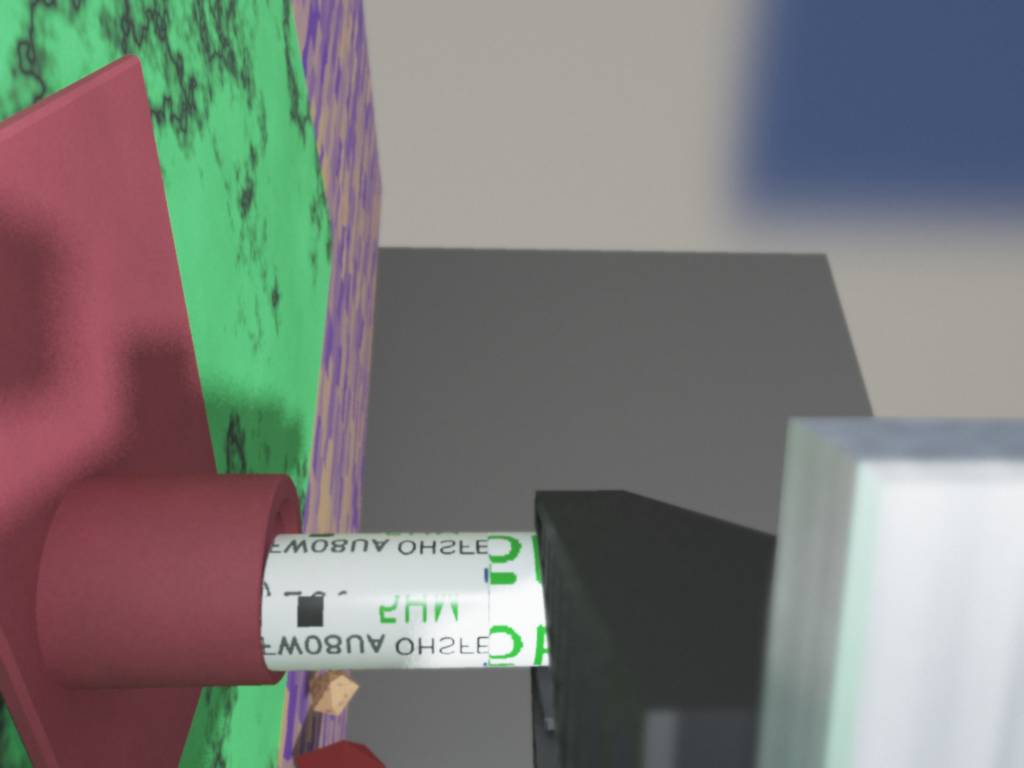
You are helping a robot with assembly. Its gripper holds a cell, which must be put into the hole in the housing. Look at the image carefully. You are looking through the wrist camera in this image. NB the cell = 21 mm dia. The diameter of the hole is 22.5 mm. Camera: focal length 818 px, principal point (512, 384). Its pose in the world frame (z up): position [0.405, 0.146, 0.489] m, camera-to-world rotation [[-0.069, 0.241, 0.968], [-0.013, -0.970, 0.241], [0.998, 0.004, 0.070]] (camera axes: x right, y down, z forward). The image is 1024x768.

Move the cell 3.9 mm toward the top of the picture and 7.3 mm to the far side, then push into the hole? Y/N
Yes. It's already straight, so go ahead.
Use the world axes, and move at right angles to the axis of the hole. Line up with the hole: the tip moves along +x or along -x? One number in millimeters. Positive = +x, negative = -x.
7.3
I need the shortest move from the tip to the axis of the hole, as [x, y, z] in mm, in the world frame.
[7.3, 3.9, 0.0]
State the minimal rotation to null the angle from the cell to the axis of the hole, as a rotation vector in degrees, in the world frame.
[0, 0, 0]
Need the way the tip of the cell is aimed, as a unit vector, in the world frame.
[0.00, 0.00, -1.00]
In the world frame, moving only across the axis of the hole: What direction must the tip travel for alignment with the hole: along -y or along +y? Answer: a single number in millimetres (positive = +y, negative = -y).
3.9
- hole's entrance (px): (284, 576)
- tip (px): (274, 601)
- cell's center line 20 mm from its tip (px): (401, 599)
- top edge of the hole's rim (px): (287, 509)
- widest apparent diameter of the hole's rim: 137 px
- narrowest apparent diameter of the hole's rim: 27 px
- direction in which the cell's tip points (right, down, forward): [-1.00, 0.00, -0.07]
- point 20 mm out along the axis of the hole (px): (403, 574)
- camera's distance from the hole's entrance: 14.7 cm
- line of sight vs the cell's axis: 78°
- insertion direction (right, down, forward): [-1.00, 0.00, -0.07]
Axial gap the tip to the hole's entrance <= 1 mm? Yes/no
yes
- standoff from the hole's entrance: 0.2 mm
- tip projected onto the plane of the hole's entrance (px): (273, 601)
